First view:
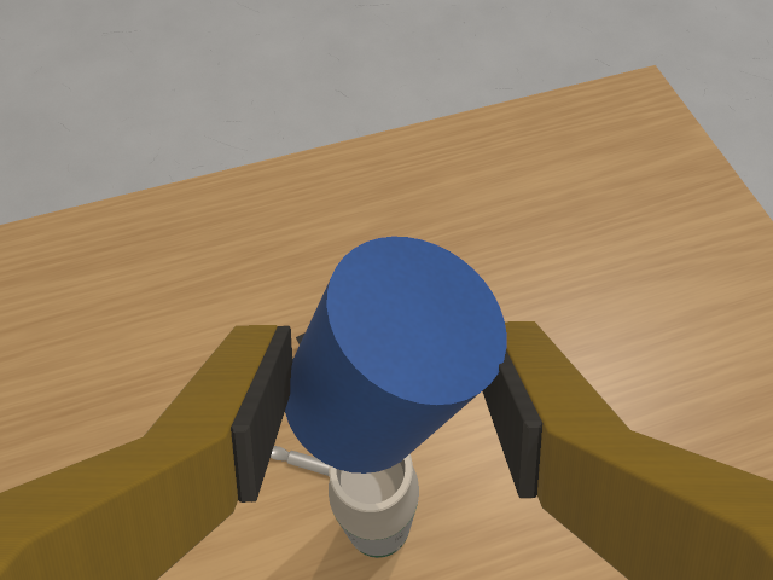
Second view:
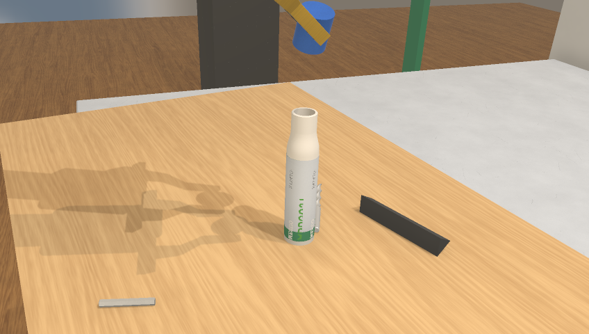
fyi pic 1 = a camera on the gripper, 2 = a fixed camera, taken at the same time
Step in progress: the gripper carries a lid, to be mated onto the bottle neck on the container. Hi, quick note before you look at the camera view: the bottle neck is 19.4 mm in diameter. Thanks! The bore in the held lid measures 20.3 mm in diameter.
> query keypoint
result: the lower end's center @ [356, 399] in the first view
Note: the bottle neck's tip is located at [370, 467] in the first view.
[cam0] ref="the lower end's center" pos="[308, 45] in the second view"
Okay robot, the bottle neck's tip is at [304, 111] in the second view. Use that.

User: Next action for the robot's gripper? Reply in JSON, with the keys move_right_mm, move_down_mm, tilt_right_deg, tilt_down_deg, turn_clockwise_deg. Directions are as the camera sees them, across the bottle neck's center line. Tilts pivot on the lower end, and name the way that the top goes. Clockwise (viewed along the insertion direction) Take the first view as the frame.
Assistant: {"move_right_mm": 0.9, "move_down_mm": 1.0, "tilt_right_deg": -19, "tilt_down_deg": 6, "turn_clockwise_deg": 0}
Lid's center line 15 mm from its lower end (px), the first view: [388, 356]
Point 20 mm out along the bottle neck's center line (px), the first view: [367, 447]
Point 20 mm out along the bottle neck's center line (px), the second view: [305, 85]
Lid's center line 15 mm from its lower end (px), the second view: [313, 26]
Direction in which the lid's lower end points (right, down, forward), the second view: [-0.20, 0.69, 0.70]
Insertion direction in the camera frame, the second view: [-0.03, 0.89, 0.46]
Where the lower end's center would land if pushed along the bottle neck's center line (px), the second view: [305, 111]
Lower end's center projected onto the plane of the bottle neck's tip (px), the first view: [367, 463]

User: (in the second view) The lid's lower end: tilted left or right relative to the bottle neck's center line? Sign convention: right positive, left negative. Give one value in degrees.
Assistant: -10

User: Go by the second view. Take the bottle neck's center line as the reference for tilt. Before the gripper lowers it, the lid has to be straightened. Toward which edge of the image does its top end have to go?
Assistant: Left

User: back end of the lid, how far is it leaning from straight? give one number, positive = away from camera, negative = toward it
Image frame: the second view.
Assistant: -18°

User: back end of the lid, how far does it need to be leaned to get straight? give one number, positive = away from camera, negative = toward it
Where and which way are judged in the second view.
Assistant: +18°
